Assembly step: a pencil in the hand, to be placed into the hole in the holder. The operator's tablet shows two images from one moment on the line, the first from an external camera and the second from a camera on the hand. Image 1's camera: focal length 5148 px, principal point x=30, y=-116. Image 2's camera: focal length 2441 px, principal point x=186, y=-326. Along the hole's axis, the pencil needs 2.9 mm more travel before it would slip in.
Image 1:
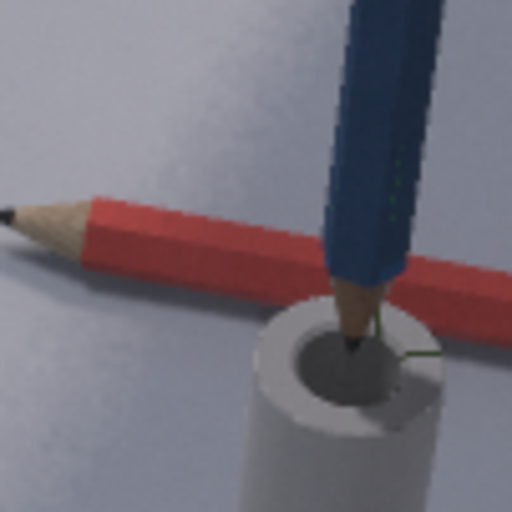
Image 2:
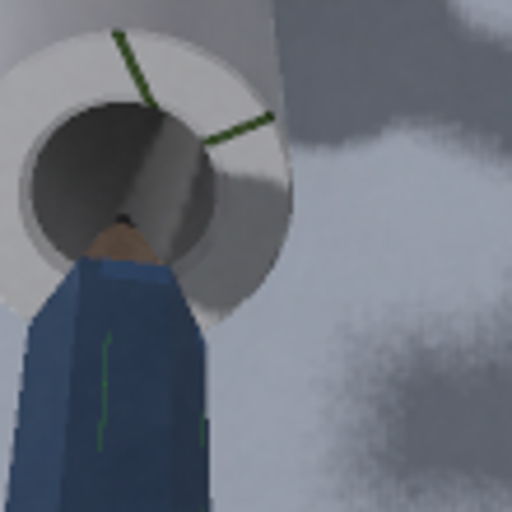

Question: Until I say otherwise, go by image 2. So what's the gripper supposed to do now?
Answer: It's lined up and straight, so slide it straight in.
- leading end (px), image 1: x=350, y=351
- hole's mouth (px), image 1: x=350, y=363
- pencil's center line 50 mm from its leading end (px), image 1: x=390, y=54
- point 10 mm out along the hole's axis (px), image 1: x=357, y=307
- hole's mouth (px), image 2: x=123, y=194
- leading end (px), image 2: x=122, y=221
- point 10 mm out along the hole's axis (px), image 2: x=120, y=256
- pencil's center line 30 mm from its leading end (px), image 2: x=111, y=442
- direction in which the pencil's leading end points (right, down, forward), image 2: [-0.01, -0.19, 0.98]
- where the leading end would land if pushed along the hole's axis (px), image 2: x=123, y=204
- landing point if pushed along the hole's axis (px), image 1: x=348, y=367

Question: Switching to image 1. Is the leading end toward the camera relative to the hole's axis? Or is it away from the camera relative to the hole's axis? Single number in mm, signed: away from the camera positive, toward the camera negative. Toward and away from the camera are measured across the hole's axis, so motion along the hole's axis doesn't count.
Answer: -1

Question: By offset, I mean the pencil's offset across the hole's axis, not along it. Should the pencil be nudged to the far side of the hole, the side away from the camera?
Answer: Yes
